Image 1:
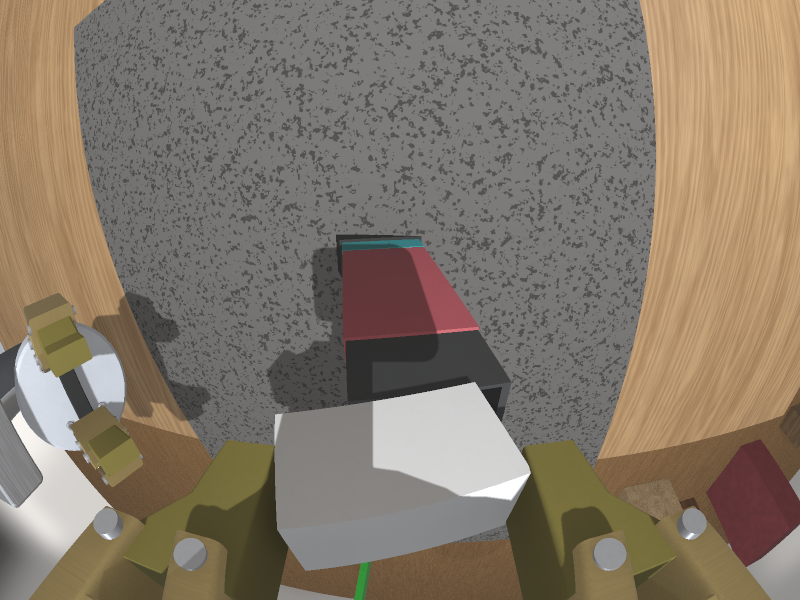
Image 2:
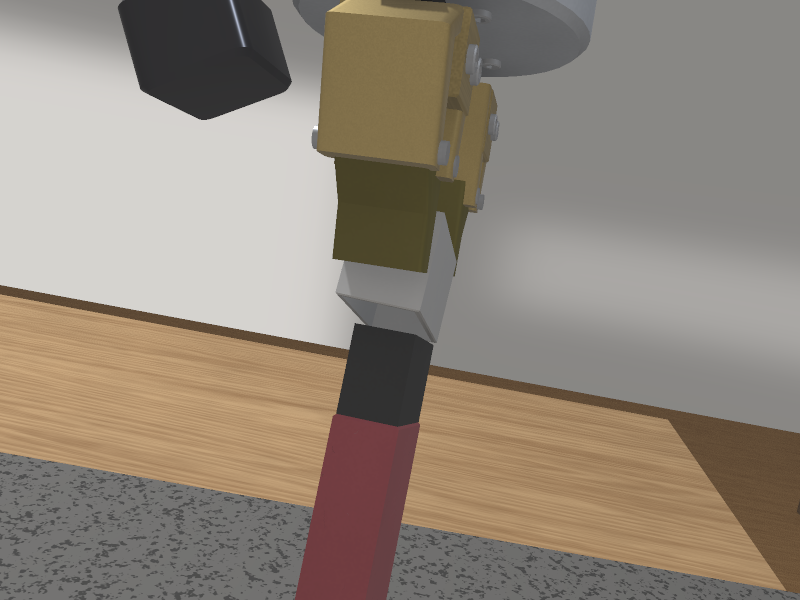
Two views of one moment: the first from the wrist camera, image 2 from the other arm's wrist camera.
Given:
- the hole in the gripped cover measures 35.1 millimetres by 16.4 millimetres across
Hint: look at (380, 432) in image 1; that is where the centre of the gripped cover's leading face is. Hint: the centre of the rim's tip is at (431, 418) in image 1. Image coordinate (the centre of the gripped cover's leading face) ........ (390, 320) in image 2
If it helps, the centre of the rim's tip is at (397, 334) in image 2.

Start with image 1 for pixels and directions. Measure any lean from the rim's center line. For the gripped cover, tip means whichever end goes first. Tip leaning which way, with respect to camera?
Toward the camera.
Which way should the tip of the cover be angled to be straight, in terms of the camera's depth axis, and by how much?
Away from the camera, 3°
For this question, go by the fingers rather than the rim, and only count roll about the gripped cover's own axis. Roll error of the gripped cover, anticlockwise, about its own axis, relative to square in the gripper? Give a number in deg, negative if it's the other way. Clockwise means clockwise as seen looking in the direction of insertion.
0
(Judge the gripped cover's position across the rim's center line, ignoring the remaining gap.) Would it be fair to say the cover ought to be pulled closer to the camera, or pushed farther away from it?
pushed
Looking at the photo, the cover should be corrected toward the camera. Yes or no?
No
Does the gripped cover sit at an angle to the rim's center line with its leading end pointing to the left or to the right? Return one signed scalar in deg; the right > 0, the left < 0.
-6
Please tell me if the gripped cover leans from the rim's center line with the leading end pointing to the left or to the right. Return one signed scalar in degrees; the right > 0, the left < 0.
-6
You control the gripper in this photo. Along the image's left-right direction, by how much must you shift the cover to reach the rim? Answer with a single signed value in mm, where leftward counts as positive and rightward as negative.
-10.8 mm
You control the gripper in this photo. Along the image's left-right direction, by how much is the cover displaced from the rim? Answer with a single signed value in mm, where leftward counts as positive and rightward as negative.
+10.8 mm
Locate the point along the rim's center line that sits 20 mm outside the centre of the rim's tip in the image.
(457, 499)
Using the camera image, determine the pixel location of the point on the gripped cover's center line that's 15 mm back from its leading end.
(399, 495)
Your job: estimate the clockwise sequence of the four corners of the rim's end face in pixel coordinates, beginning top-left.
(347, 401), (511, 382), (499, 429), (354, 449)
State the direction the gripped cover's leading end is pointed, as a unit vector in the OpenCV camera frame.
[-0.25, -0.46, 0.85]
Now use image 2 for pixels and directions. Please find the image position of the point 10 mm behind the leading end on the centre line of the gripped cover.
(400, 281)
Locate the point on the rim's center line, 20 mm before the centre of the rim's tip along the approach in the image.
(412, 258)
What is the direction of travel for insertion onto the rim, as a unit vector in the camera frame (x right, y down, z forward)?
[-0.20, 0.98, -0.10]
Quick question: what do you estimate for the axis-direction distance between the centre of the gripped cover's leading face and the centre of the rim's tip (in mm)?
2.4
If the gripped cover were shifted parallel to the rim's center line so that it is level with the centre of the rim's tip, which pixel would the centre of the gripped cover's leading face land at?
(388, 330)
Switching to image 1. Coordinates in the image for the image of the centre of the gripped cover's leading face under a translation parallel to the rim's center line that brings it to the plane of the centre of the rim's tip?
(378, 423)
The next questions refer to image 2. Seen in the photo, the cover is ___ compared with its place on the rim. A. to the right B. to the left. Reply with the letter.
B
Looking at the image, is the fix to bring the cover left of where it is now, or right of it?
The fix is to bring it right.
